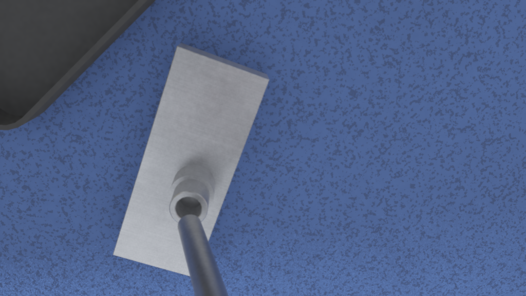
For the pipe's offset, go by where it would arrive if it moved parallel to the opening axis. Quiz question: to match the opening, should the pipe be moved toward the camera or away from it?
Toward it
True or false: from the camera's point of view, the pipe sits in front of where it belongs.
False
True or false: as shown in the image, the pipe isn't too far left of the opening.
True
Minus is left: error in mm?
1.9 mm
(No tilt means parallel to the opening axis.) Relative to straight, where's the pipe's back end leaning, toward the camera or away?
It's leaning toward the camera.
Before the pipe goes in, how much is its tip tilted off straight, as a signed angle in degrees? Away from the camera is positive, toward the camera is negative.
+4°
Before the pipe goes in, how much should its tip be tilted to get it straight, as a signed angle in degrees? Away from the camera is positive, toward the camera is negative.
-4°
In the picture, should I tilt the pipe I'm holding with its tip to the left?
No
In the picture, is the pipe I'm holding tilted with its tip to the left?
Yes
